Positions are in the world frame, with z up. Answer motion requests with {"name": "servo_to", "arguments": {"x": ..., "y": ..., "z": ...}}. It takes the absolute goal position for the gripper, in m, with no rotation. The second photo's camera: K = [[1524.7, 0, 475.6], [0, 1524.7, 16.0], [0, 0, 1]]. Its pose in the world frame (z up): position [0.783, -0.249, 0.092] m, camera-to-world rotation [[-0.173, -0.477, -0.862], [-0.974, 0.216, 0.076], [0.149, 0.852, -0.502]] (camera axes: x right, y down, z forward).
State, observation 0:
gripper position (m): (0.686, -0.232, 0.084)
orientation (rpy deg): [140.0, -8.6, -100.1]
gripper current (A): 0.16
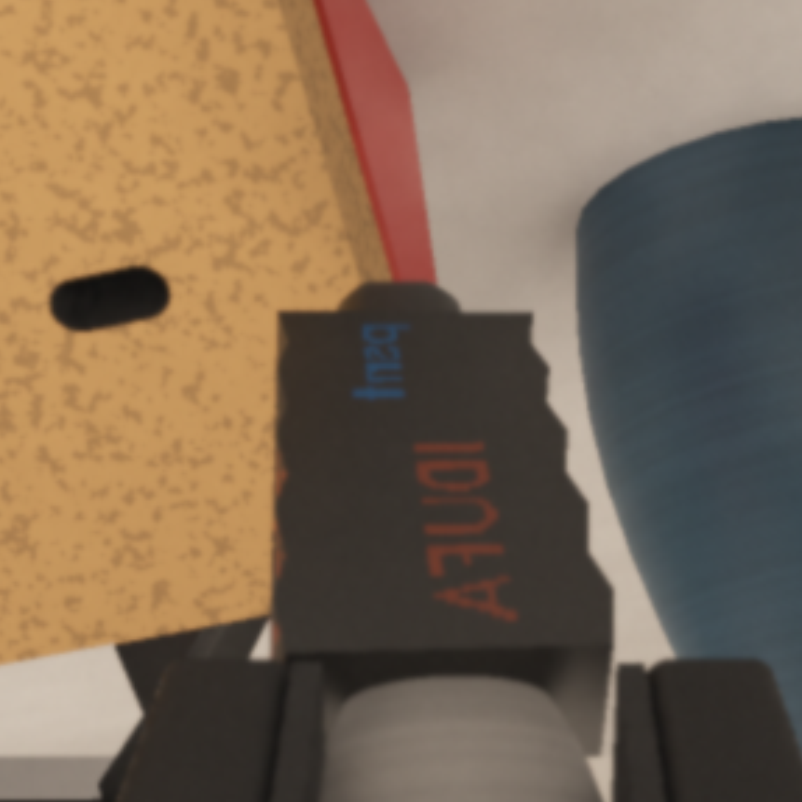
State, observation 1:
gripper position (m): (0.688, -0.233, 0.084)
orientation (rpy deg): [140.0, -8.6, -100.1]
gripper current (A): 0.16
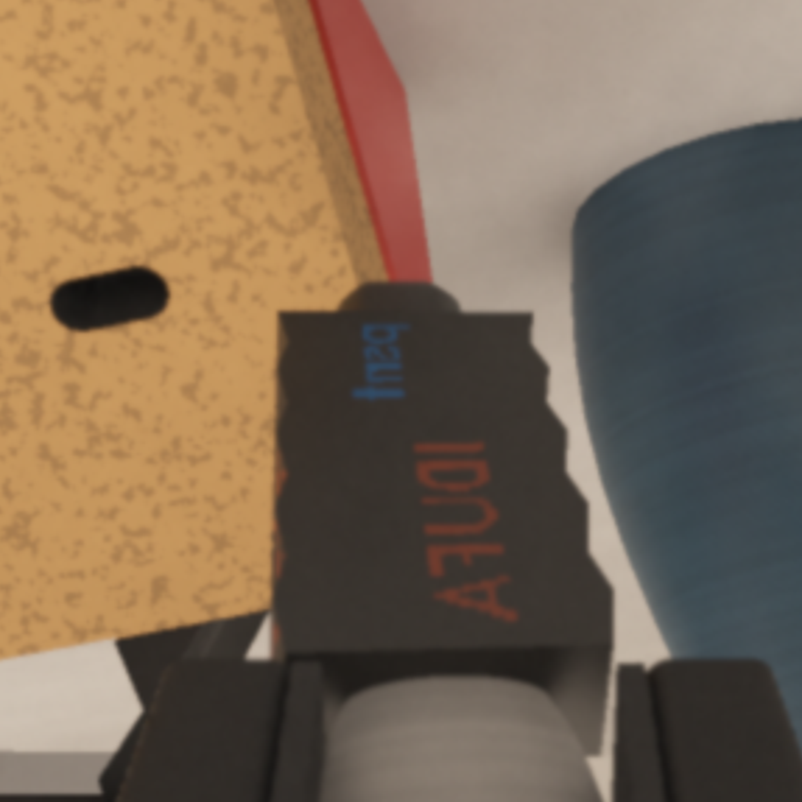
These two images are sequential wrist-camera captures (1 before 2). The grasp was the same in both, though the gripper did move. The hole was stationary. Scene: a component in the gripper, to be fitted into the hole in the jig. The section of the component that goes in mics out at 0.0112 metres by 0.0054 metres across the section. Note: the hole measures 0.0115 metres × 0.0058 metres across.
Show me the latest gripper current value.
0.16 A
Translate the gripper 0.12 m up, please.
{"name": "servo_to", "arguments": {"x": 0.688, "y": -0.233, "z": 0.204}}
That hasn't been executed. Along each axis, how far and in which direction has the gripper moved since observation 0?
(0.002, -0.001, 0.000)
